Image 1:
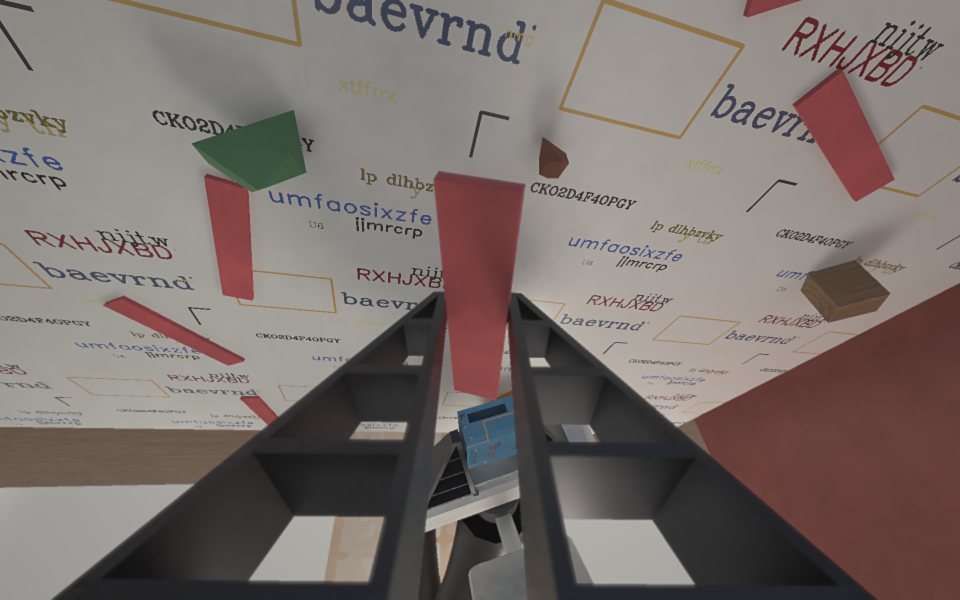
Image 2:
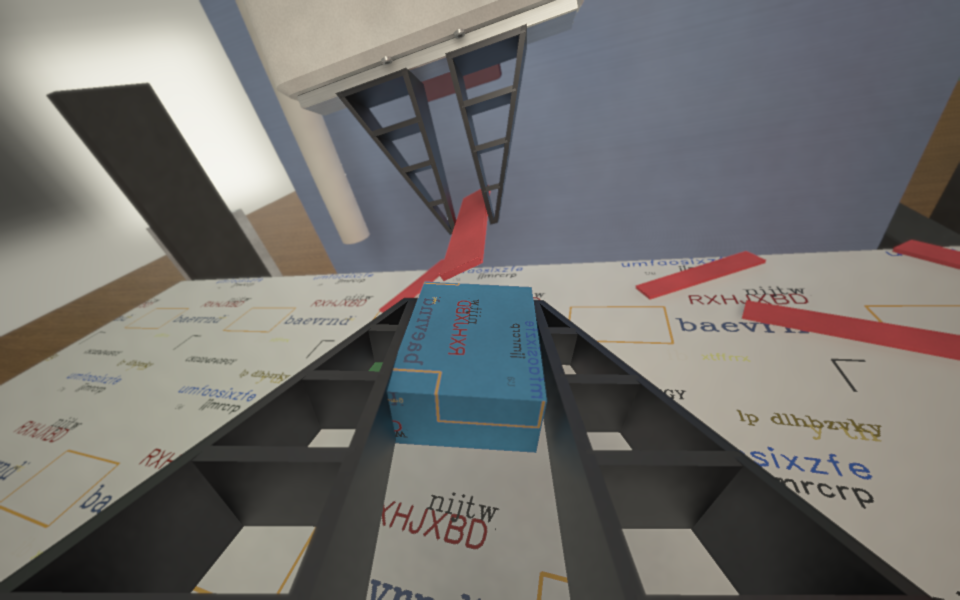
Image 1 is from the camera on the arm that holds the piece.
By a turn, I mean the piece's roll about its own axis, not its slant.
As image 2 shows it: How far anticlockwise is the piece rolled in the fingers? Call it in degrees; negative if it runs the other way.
14
